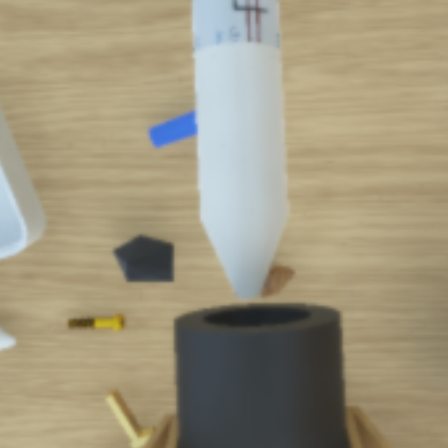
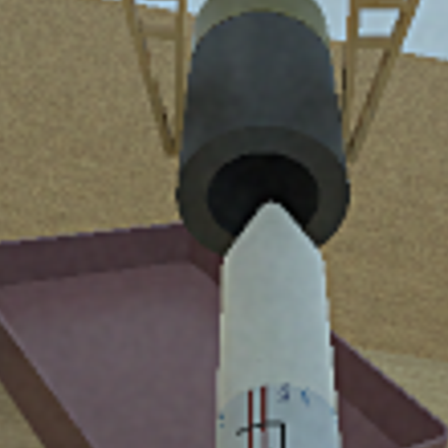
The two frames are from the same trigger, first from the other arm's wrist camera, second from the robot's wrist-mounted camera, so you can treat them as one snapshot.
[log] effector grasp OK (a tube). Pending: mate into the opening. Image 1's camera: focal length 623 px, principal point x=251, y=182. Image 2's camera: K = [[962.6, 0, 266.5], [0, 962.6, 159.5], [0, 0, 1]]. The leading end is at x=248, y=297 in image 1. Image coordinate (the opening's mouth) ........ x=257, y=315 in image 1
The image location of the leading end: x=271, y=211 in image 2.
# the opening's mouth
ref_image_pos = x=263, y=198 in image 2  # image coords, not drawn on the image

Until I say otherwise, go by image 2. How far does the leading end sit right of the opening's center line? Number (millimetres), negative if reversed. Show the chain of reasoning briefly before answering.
Leading end at x=271, y=211, opening at x=263, y=198
Gap along the axis ≈ 3.3 mm
Pushed straight in, it lands at x=271, y=199
Its miss has a component of 8.5 px right
Scale that way ≈ 6.06 px/mm
Offset = 8.5 / 6.06 = 1.4 mm
Final answer: 1.4

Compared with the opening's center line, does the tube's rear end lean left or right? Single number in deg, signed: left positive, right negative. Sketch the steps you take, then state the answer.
Leading end at x=271, y=211
30 mm back along its center line: x=275, y=350
If it were straight, that would be at x=275, y=347
The difference has a component of 0.3 px left
At about 7.3 px/mm, that's 0.3 / 7.3 = 0.0 mm
Its rear end leans asin(0.0 / 30) = 0° that way
Final answer: 0

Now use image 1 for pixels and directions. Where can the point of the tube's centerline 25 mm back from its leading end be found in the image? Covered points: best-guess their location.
x=241, y=153

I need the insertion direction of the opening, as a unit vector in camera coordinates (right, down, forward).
[0.04, 1.00, -0.04]

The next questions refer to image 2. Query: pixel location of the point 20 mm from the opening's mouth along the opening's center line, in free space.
x=264, y=280

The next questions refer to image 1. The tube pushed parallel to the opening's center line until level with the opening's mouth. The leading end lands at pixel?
x=249, y=316
